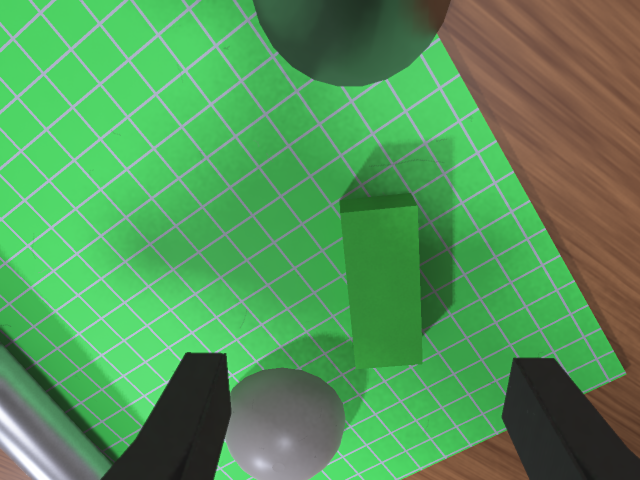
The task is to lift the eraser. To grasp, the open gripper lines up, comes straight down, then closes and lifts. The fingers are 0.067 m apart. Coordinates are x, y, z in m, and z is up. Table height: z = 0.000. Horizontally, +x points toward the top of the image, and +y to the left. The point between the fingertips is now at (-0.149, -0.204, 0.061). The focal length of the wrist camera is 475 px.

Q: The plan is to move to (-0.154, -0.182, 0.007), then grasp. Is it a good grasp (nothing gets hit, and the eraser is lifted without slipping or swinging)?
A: No.

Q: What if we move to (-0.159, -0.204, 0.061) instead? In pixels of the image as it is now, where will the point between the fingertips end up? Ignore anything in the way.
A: (365, 417)

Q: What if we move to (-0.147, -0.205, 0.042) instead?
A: (366, 337)

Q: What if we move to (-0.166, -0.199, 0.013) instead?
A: (341, 333)

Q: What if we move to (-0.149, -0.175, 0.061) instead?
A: (248, 384)

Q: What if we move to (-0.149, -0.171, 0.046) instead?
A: (244, 348)
